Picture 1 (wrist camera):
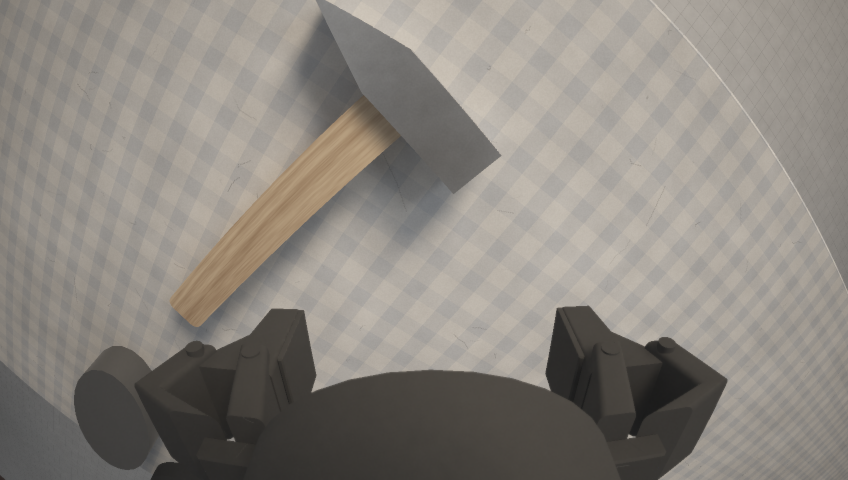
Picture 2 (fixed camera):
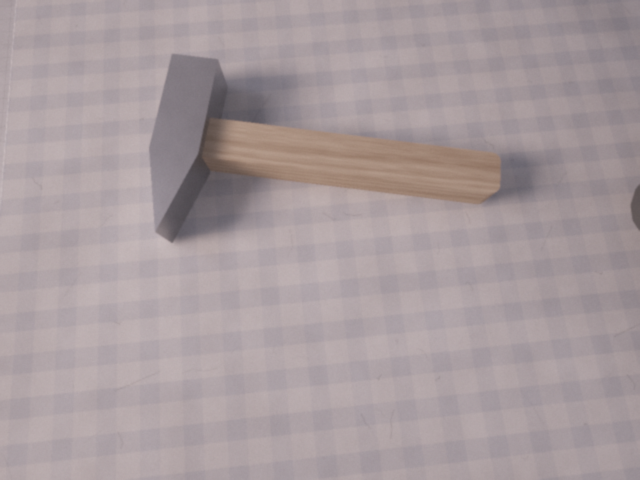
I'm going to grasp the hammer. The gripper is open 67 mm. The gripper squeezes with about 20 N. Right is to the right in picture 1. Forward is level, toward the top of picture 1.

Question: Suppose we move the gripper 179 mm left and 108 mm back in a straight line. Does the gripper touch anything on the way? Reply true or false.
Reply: false
